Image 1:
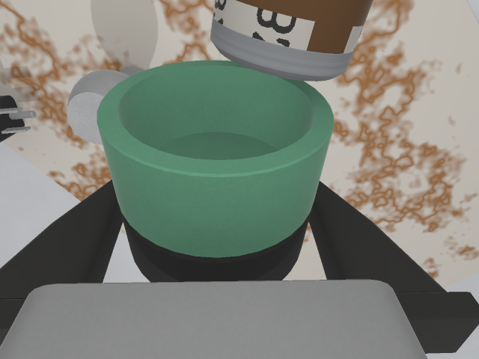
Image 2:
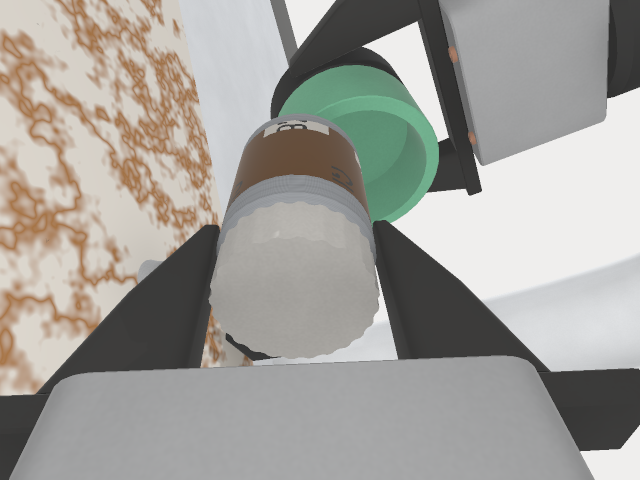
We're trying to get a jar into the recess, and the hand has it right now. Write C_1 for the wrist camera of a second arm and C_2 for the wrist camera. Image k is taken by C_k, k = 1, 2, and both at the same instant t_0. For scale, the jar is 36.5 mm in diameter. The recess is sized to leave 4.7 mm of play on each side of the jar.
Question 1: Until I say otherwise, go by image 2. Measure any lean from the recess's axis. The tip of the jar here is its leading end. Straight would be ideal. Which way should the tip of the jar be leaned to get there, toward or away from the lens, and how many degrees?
Toward the lens, 8°
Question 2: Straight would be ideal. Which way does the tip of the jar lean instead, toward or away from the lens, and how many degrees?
Away from the lens, 8°
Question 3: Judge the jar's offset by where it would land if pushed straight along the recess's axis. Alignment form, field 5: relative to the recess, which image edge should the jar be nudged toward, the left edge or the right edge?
Right edge
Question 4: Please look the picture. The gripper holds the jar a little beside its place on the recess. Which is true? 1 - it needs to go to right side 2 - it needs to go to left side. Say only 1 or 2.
1
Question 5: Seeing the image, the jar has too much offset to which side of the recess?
The left
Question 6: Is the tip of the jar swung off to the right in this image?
Yes.
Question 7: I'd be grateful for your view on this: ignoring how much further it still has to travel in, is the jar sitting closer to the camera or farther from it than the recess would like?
closer
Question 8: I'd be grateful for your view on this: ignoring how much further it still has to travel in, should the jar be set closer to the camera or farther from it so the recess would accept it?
farther
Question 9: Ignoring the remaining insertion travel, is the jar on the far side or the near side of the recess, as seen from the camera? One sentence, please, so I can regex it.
It is on the near side.
